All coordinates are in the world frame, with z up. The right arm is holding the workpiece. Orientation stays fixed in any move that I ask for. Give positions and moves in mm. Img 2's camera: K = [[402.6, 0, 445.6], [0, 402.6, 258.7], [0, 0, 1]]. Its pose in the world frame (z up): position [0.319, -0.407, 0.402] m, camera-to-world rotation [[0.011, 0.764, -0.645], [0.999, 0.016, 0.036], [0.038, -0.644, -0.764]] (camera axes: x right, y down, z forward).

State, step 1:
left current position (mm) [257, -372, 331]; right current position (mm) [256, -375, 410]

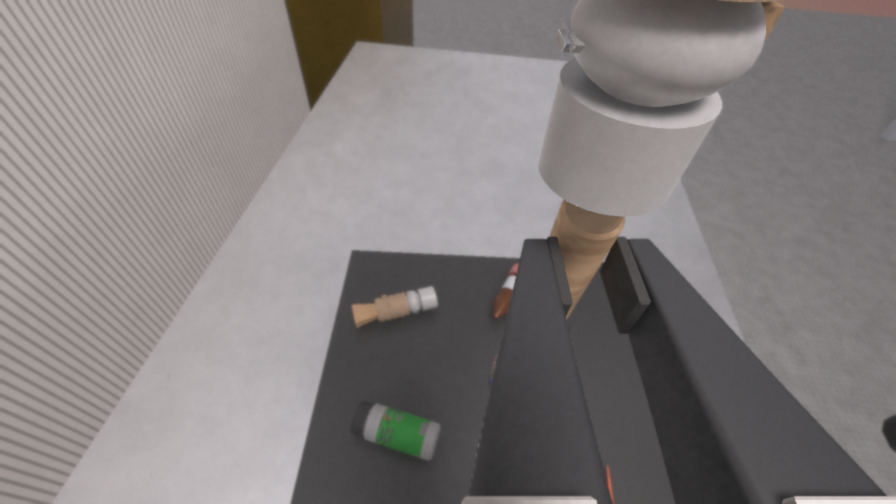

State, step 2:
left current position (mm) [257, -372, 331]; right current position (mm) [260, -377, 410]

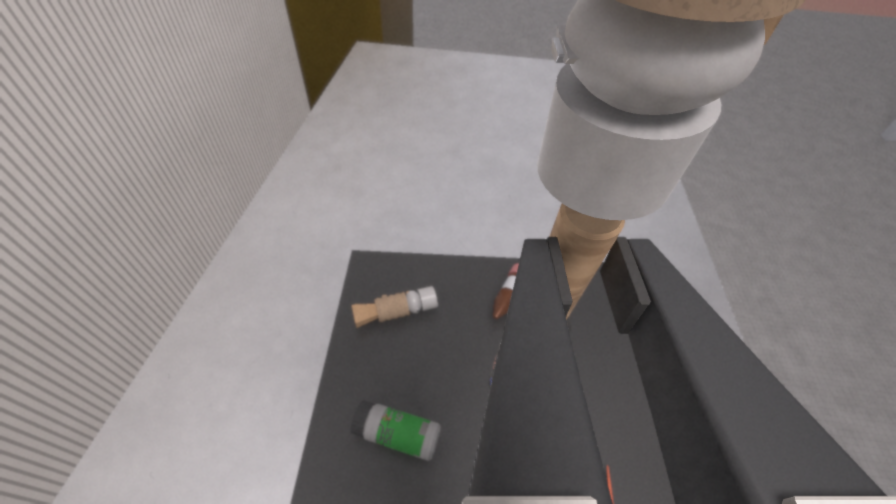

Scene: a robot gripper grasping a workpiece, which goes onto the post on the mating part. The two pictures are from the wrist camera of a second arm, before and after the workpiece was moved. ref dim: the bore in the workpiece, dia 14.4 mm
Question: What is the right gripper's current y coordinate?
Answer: -377
